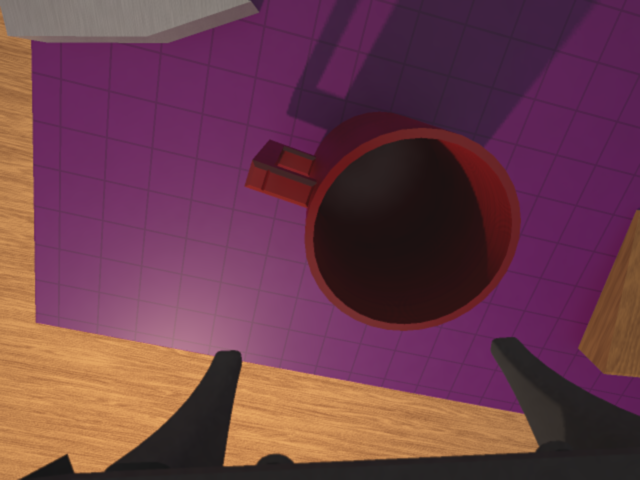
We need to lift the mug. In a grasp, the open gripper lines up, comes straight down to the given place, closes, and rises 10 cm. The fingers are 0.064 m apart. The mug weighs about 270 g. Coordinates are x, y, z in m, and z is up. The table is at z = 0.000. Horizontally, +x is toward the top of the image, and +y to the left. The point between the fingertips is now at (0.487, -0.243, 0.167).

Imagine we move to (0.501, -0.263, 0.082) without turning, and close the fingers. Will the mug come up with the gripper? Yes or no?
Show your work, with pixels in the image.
Open fingertips: (317, 210) and (461, 203)
Their height above the table: 0.082 m
Way in: a finger hits the mug at (315, 219).
Answer: No
